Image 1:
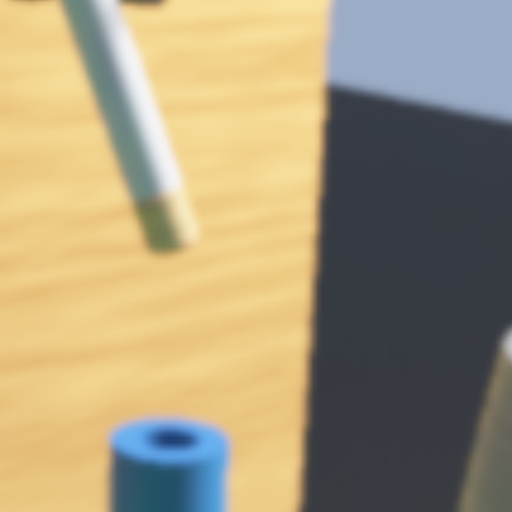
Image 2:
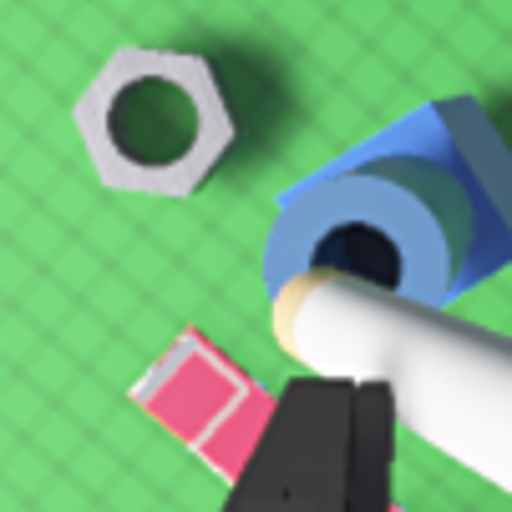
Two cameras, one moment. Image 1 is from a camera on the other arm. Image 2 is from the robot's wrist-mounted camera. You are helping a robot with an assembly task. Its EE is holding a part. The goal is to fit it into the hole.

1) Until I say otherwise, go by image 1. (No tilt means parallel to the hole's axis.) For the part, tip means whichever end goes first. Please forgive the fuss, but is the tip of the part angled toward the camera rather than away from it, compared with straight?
Yes

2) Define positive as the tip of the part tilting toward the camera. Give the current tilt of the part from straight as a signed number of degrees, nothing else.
1.7

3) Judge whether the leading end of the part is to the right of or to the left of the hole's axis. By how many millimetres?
left, 0.3 mm

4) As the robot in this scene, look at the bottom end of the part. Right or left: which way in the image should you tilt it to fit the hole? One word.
left

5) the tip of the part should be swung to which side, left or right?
left
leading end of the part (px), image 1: (175, 249)
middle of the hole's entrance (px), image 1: (169, 439)
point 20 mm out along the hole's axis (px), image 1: (174, 320)
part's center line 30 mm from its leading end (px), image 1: (110, 66)
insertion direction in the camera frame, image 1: [-0.06, 0.95, 0.30]
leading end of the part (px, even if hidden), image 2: (318, 314)
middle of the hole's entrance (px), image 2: (356, 267)
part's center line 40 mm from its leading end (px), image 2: (459, 384)
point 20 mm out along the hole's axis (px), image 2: (330, 290)
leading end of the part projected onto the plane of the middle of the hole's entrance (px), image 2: (360, 273)
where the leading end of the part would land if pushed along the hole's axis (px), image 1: (167, 437)

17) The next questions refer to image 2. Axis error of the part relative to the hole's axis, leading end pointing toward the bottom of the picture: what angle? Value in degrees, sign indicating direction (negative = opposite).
0.6
